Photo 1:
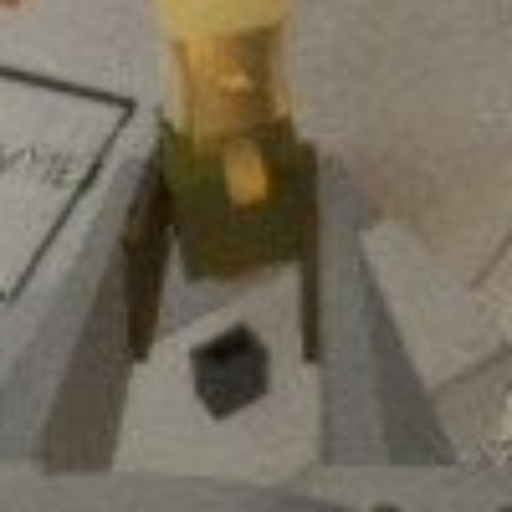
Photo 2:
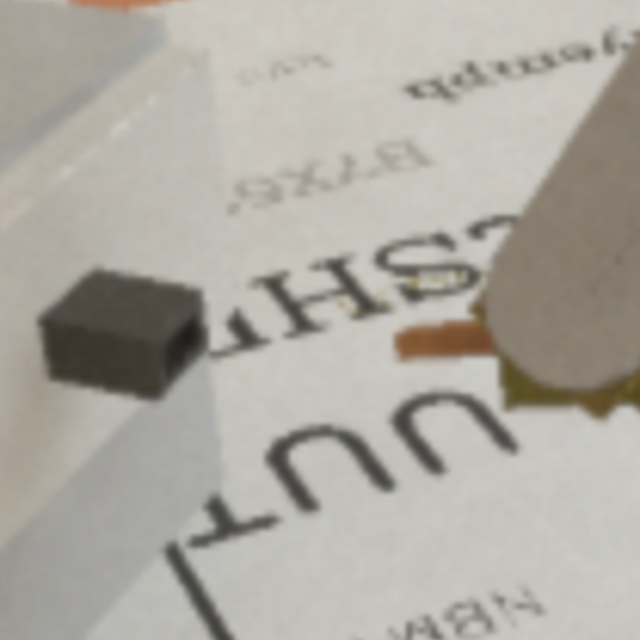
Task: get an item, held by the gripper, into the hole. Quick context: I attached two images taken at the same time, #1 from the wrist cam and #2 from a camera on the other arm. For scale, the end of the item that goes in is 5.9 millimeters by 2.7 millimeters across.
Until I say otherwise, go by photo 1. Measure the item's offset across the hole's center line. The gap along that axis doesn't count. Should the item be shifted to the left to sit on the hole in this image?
Yes
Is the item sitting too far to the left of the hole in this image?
No
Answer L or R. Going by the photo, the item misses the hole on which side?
R
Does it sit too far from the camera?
No.
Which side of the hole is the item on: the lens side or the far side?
the lens side
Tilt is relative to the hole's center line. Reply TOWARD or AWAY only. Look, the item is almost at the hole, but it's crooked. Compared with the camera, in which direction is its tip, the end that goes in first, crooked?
AWAY
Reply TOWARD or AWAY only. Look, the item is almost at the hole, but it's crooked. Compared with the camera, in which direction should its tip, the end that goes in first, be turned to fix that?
TOWARD
